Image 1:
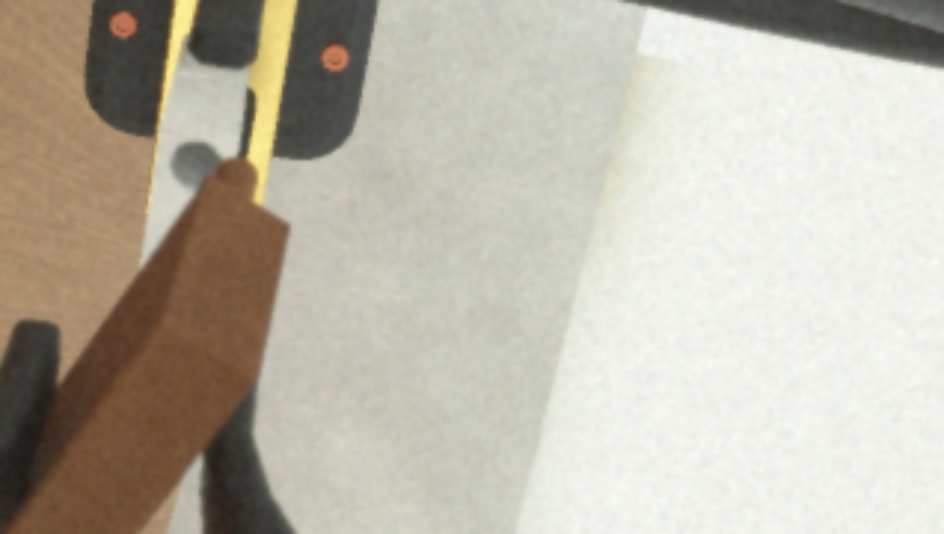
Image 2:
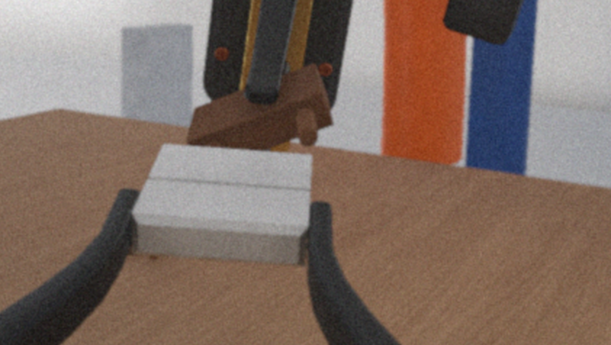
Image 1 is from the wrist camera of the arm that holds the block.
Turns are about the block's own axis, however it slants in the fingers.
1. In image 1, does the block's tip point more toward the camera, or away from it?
away
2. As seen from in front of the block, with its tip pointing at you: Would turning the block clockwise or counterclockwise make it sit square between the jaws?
clockwise
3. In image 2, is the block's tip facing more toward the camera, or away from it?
toward
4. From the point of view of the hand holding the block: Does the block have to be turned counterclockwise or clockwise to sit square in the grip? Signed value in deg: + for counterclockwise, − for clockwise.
29
